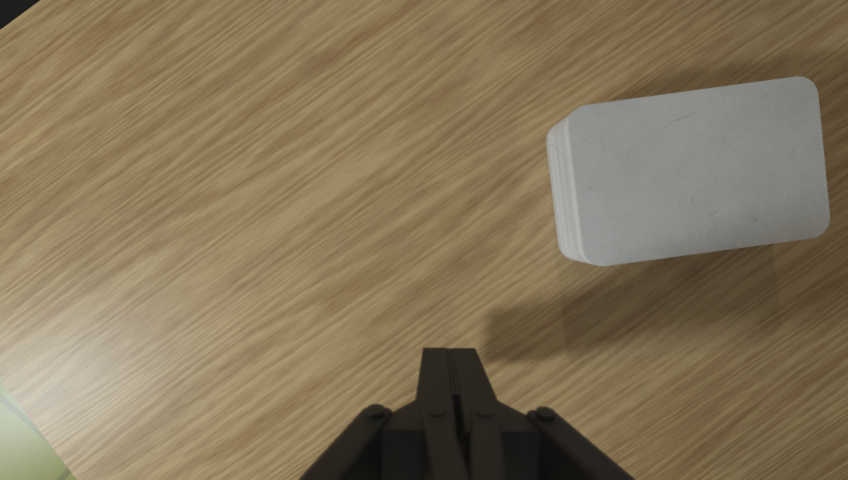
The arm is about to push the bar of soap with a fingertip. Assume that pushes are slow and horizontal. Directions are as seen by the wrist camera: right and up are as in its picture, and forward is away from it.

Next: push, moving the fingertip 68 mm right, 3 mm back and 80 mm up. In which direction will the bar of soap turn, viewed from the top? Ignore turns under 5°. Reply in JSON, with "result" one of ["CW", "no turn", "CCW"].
{"result": "CW"}

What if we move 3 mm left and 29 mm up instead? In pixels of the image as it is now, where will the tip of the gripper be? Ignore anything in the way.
(440, 291)

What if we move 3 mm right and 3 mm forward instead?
(456, 369)
